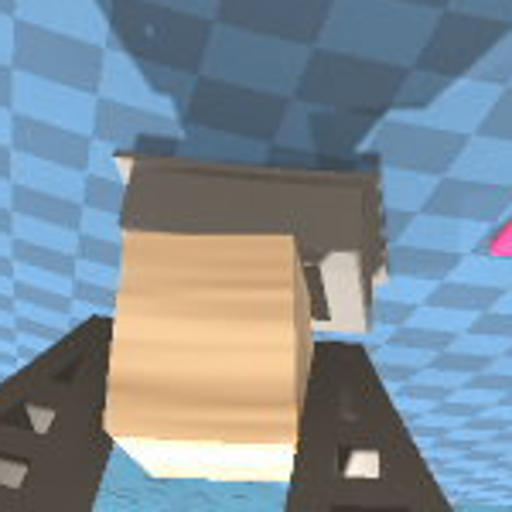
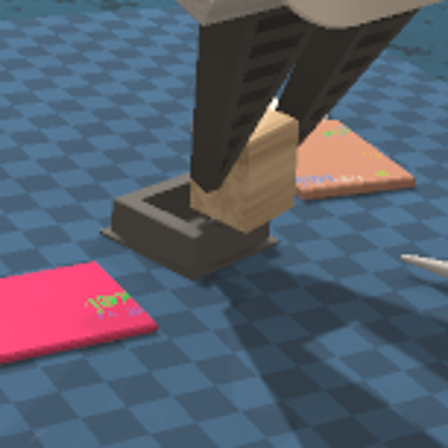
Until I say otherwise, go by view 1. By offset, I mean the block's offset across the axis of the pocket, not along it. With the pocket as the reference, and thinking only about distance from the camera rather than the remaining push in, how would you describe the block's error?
Closer to the camera than the target
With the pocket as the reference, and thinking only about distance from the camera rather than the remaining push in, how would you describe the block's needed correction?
Further from the camera
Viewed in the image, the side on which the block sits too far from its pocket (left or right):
Left
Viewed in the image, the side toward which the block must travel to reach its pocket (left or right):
Right
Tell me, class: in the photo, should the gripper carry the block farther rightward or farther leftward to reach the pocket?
It should carry it farther rightward.
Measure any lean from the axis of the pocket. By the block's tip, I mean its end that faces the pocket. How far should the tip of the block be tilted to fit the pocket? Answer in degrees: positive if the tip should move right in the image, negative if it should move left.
+5.7°
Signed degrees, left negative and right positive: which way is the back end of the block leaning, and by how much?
+5.7°
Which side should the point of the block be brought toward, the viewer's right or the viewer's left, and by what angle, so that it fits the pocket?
The viewer's right, 5.7°
